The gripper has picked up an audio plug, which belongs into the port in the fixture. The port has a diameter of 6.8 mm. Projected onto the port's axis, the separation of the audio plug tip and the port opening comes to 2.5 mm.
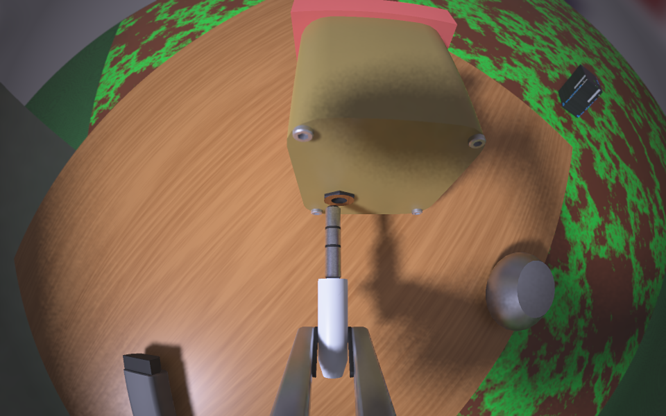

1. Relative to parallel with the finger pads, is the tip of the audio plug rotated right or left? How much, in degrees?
0°
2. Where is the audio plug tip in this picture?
x=333, y=206
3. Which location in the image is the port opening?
x=339, y=200
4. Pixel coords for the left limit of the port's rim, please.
x=331, y=200
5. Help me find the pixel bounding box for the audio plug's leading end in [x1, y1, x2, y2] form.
[327, 205, 338, 208]
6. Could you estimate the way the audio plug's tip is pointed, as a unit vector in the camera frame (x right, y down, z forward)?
[0.00, -0.94, 0.34]
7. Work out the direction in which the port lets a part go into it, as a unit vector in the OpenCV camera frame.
[0.00, -0.94, 0.34]
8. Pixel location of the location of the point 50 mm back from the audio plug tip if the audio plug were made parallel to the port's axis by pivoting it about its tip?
x=333, y=330
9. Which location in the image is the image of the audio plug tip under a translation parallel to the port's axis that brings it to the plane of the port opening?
x=333, y=201
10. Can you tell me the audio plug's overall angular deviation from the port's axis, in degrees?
0°
